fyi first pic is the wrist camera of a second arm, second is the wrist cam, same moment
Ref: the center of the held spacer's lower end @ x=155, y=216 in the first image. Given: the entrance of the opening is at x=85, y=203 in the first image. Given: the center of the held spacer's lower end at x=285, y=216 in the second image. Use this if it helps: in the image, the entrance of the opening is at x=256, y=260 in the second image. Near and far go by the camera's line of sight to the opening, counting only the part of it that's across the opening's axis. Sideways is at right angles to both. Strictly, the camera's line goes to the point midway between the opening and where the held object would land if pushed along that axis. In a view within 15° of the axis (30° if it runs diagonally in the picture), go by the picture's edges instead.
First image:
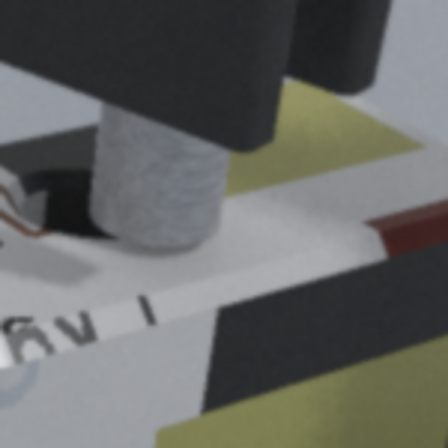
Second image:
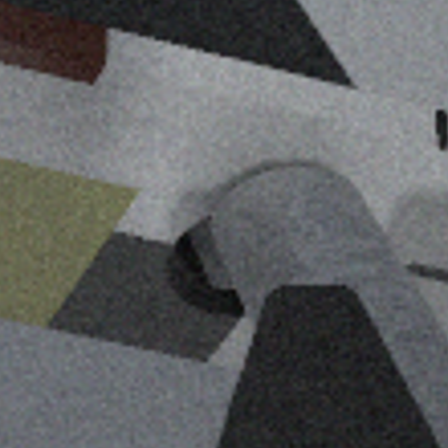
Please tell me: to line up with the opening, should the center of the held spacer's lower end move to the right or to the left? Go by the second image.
left
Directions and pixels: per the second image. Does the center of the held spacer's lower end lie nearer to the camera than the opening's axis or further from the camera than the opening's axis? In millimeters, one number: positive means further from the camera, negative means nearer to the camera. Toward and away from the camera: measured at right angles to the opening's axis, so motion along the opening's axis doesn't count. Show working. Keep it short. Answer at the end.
The second image: leading end at x=285, y=216, opening at x=256, y=260
The first image: leading end at x=155, y=216, opening at x=85, y=203
Let g be the gap along the axis, d the offset away from the second image's camera, and s the offset to the right in the second image
s ≈ 3.2 mm
In the second image it looks -1.9 mm out along the axis: 0.86 g + 0.51 d - 0.01 s = -1.9
In the first image it looks 5.6 mm across the axis (right is positive): -1.0 d - 0.05 s = 5.6
Solving: g = 1.2 mm, d = -5.8 mm
=> -5.8
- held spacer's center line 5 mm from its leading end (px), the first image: x=162, y=159
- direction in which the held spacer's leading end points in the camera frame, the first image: [-0.11, 0.82, 0.56]
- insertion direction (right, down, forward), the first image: [-0.13, 0.82, 0.55]
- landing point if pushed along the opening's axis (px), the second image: x=276, y=199
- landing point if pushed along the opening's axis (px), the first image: x=153, y=231
